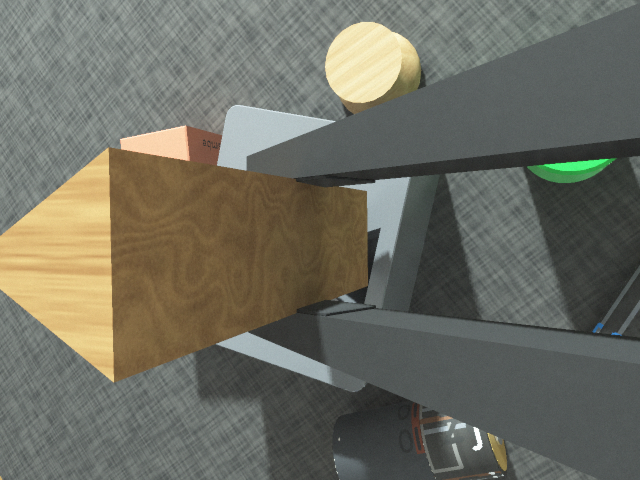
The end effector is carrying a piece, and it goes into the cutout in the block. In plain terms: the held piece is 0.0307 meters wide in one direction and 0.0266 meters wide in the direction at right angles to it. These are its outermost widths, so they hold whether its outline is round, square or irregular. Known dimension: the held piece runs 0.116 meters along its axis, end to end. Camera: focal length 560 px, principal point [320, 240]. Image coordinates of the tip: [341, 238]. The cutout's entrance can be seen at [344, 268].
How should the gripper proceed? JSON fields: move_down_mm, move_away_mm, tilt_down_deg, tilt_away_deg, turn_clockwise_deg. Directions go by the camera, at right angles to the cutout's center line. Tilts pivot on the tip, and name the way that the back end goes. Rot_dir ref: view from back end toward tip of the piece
{"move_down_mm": 10.2, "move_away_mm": 4.8, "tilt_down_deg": 0, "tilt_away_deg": 0, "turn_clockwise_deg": 13}
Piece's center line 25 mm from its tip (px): [313, 241]
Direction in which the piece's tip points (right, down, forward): [0.37, -0.03, 0.93]
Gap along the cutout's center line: 11.0 mm
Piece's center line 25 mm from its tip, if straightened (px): [313, 241]
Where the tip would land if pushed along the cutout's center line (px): [352, 237]
